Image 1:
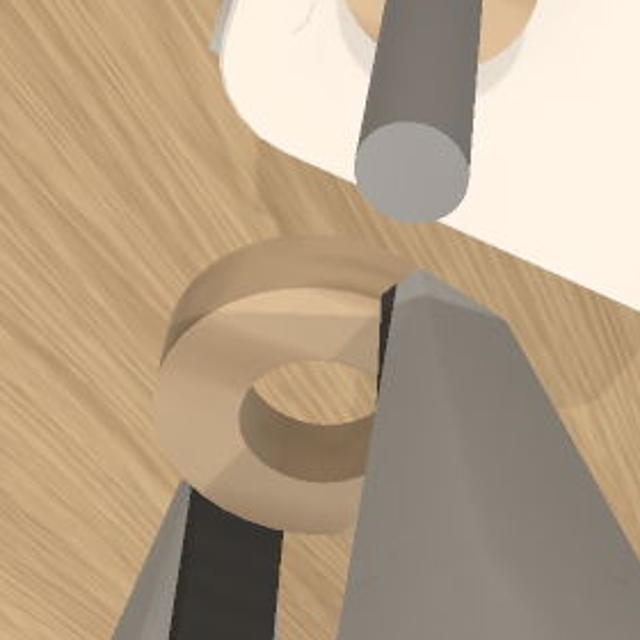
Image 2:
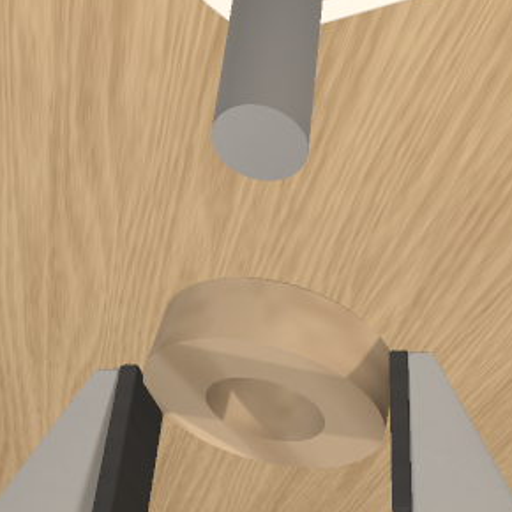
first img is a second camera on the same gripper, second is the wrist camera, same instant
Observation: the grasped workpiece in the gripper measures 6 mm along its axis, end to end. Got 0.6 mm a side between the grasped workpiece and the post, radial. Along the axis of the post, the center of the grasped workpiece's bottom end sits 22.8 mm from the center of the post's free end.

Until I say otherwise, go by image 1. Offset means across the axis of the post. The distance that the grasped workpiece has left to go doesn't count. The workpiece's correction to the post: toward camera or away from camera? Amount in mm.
Toward camera, 1.6 mm.

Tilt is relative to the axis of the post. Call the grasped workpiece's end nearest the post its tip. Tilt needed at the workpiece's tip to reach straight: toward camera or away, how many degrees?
Toward, 6.6°

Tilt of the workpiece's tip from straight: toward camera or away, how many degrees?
Away, 6.6°

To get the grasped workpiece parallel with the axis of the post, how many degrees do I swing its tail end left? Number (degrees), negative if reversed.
4.9

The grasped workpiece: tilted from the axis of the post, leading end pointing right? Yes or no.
No
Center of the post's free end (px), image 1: (411, 174)
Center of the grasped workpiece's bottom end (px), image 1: (323, 367)
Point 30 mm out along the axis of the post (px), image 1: (376, 436)
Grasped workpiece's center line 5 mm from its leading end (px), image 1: (321, 412)
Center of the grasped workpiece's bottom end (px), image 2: (281, 353)
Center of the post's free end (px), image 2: (260, 144)
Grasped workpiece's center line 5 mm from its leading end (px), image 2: (269, 399)
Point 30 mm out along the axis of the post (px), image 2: (227, 404)
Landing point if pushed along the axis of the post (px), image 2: (299, 166)
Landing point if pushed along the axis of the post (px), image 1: (358, 179)
